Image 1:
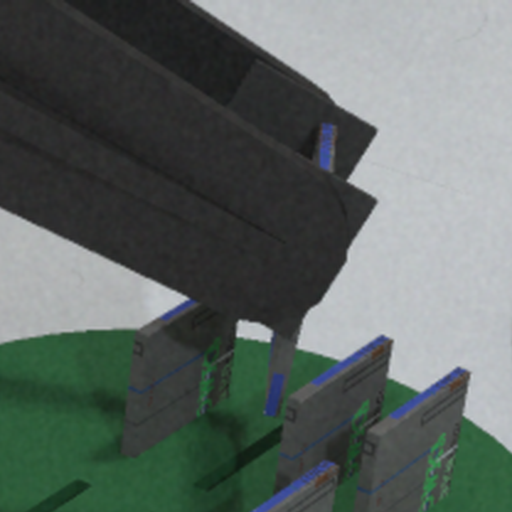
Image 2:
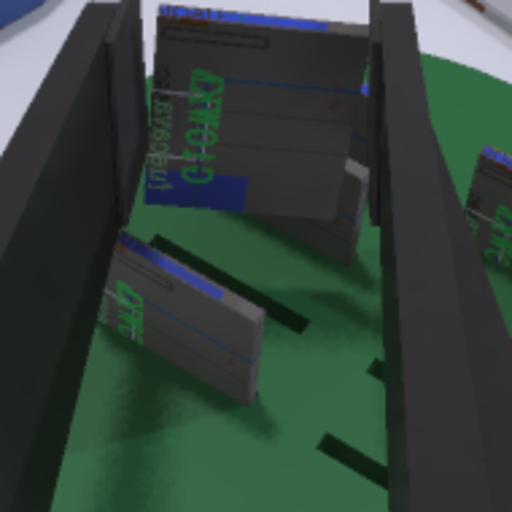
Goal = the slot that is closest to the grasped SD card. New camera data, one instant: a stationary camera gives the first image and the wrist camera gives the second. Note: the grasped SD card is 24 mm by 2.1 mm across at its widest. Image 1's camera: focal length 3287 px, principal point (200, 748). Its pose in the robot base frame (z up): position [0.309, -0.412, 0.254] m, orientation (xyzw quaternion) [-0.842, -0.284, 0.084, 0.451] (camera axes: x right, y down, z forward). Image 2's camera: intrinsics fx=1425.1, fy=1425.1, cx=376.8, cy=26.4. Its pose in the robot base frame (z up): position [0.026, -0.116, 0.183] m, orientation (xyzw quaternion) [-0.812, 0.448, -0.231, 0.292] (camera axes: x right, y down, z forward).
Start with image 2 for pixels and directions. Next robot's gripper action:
Swing the grasped SD card's upper end 3° left and 5° to the near side, pivoting on its leading end. Roll it 30° clockwise, as seen from its upper end. Move the grasped SD card 0.9 mm left and 2.0 mm to the near side. Then guide it straight in.
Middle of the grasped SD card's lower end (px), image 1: (275, 370)
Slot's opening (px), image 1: (248, 455)
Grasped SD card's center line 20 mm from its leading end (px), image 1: (306, 244)
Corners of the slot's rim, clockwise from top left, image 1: (191, 485), (287, 420), (302, 427), (207, 492)
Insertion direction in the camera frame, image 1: [-0.11, 0.81, 0.58]
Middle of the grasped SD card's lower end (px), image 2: (239, 206)
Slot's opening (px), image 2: (227, 283)
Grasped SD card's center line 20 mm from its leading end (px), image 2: (255, 95)
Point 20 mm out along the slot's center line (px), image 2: (233, 192)
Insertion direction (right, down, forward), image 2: [-0.11, 0.68, 0.72]
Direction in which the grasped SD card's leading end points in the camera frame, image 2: [-0.16, 0.73, 0.66]
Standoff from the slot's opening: 14.4 mm
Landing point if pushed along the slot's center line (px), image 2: (235, 270)
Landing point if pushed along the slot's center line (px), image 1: (262, 460)
